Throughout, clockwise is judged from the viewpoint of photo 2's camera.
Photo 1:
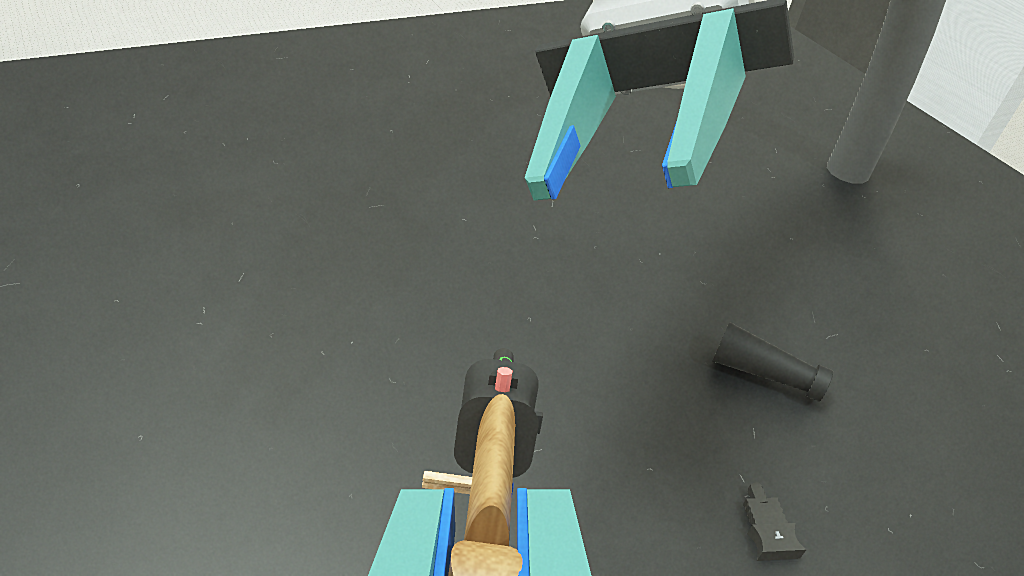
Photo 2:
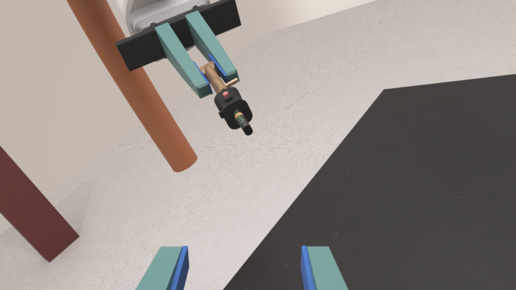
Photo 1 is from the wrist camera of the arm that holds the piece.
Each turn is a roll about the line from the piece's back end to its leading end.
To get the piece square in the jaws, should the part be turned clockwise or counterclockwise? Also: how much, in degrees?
Clockwise, 8°

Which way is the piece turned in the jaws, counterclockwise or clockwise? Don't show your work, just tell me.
Counterclockwise
